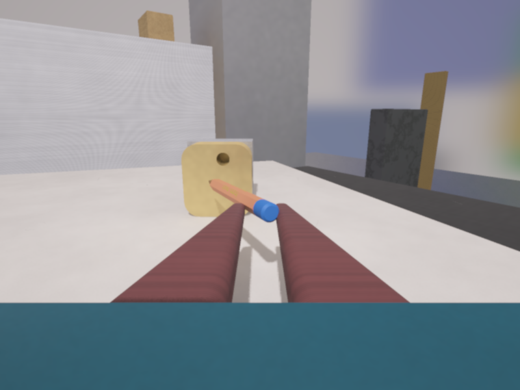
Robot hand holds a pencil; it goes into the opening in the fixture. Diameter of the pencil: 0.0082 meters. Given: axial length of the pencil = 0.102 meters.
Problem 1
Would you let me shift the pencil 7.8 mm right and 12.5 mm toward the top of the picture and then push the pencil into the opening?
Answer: No. Swing the pencil's rear end 23° left and 4° toward the bottom of the picture, pivoting on its leading end. Then make that move, and push it straight in.
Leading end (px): [209, 181]
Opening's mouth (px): [222, 159]
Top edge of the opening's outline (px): [222, 152]
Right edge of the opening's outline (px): [229, 159]
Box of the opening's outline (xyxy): [216, 152, 229, 165]
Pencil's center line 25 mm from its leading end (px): [218, 186]
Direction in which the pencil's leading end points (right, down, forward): [-0.40, -0.17, 0.90]
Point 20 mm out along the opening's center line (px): [219, 163]
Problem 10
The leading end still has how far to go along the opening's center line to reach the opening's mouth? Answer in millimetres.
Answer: Hard to tell from nearly end-on: probably 3 to 27 mm. A side view would settle it.
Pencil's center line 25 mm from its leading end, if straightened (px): [202, 189]
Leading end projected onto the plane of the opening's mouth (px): [213, 175]
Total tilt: 24°
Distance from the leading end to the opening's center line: 14.7 mm
